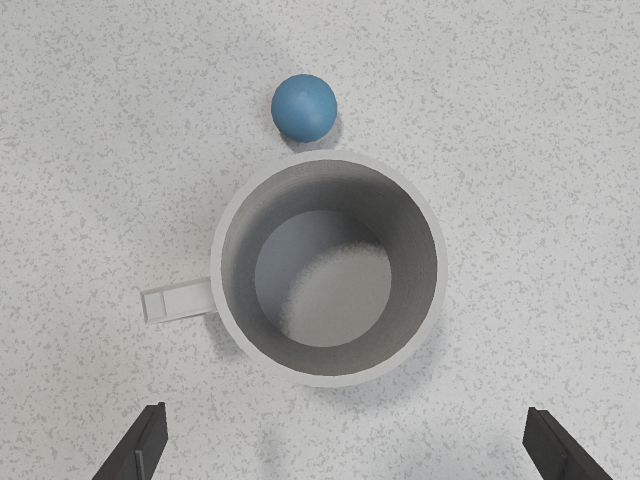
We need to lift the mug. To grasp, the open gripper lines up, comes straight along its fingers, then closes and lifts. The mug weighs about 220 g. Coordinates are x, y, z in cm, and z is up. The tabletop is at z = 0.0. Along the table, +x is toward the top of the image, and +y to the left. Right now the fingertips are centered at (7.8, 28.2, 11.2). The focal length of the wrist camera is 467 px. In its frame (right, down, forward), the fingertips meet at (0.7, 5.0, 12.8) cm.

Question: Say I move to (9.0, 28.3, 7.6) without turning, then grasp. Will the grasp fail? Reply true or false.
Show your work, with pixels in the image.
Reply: Open fingertips: (195, 357) and (472, 361)
Their height above the table: 7.6 cm
Way in: clear.
The fingers overlap it by 1.8 cm from their tips.
They meet a corner or a slope.
That's too steep for friction to hold.
Answer: true
